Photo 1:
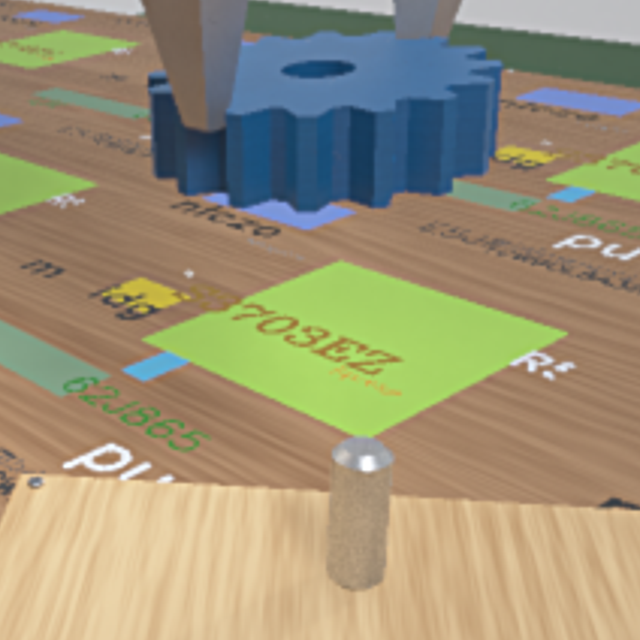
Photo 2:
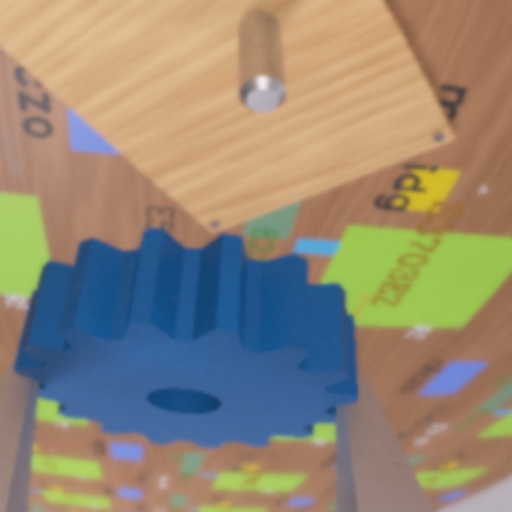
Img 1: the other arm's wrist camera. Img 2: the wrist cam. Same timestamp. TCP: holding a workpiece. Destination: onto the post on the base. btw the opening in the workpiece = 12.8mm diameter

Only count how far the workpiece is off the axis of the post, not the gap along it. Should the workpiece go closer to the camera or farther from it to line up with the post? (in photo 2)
Farther
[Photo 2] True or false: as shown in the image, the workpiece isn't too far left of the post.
False
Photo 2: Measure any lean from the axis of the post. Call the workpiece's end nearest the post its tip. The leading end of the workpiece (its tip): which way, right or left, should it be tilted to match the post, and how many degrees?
Left, 2°
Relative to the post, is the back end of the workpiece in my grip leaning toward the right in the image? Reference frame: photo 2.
No
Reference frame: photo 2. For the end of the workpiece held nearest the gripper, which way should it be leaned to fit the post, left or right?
right
